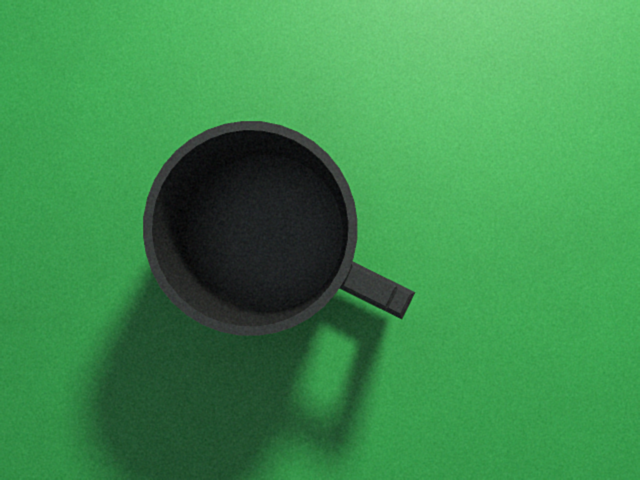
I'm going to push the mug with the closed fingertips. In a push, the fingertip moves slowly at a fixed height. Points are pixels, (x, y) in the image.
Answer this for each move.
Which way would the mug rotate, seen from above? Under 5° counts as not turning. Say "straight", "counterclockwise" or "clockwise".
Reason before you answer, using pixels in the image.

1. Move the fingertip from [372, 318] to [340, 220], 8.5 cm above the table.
Center of mass: [271, 237]
Looking along the push, its line passes 2.9 cm right of the center of mass.
Pushing on the right turns it counterclockwise.
Answer: counterclockwise
